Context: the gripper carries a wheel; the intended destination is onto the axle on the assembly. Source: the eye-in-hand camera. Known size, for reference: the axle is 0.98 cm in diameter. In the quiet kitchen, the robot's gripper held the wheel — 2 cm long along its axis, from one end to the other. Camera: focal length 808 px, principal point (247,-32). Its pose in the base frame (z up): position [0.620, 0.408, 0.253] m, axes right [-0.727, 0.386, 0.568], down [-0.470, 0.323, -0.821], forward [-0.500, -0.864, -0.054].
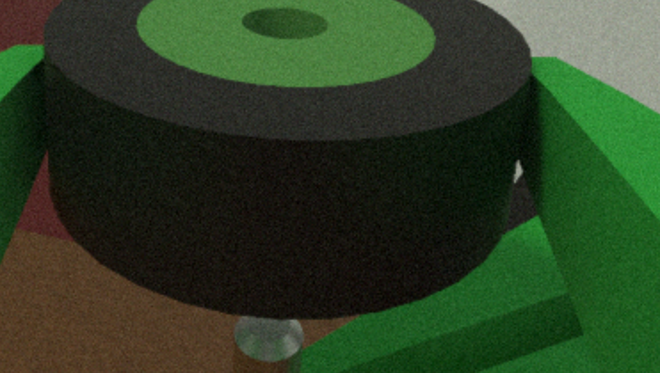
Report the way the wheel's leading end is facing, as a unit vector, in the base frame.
[-0.57, 0.04, -0.82]
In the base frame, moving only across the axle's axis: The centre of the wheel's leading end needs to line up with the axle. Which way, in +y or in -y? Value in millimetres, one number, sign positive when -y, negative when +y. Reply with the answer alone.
0.4
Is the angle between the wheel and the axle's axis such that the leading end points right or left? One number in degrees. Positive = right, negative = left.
-0.4
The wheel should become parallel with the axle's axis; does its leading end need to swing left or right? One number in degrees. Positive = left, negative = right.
-0.4
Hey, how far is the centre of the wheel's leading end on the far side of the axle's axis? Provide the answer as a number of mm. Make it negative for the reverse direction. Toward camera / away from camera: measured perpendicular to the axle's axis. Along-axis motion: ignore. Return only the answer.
-0.4
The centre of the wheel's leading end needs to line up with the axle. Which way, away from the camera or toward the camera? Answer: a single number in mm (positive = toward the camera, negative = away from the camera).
-0.4
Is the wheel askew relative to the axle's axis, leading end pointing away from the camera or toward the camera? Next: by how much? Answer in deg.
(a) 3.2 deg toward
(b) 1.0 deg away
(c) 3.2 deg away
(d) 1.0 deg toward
a
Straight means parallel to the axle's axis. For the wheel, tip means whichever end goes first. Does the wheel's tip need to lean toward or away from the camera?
It needs to lean away from the camera.
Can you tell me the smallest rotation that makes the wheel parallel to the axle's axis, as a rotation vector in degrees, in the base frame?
[-2, 2, 2]
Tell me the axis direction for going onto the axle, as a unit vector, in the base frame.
[-0.59, -0.01, -0.80]
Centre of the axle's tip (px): (269,323)
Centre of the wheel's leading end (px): (277,166)
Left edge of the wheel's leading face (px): (58,152)
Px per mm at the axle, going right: 7.2
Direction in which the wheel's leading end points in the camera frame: [-0.04, 0.95, 0.30]
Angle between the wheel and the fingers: 92.2 deg
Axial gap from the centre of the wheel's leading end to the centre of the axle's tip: 26.2 mm
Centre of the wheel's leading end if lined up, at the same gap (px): (276,164)
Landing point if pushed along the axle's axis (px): (269,325)
